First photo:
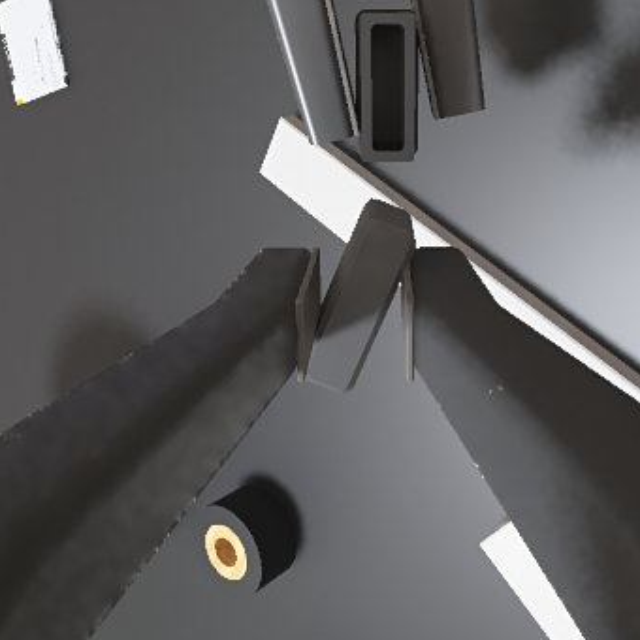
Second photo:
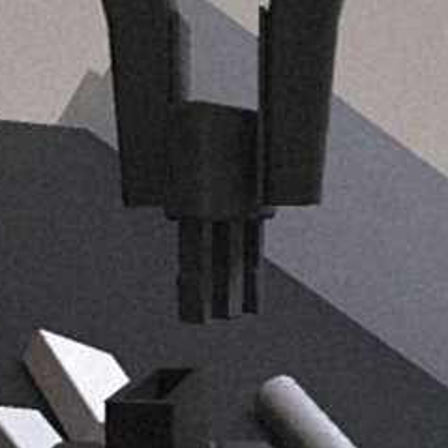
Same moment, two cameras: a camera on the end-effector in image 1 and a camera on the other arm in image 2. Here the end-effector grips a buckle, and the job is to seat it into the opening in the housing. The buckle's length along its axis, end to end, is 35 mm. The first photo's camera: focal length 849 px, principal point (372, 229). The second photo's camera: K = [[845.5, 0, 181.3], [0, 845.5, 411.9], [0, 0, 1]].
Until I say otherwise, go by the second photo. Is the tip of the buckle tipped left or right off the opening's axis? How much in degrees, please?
0.0 deg

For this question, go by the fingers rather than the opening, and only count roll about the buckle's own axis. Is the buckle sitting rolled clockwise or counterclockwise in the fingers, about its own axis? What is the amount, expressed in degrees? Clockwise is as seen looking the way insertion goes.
clockwise, 23.2 deg

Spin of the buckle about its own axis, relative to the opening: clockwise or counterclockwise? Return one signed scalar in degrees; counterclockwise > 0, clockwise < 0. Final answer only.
-23.2

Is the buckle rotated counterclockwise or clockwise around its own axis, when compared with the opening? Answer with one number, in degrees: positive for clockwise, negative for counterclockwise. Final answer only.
23.2

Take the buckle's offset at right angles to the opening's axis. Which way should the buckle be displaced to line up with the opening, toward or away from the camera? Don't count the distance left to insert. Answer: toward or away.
toward

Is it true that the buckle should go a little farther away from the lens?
No

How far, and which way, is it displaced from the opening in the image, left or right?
10.2 mm right

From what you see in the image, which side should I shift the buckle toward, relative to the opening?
The left
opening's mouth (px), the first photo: (387, 88)
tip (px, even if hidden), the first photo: (362, 252)
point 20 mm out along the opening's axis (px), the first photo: (388, 93)
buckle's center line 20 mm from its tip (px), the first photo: (359, 281)
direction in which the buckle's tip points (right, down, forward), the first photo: [0.01, -0.20, 0.98]
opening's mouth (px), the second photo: (160, 382)
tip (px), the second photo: (222, 317)
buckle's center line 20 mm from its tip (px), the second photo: (223, 202)
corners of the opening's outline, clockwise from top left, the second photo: (119, 398), (158, 367), (195, 368), (163, 400)
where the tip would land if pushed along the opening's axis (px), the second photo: (222, 351)
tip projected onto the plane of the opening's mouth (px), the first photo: (363, 245)
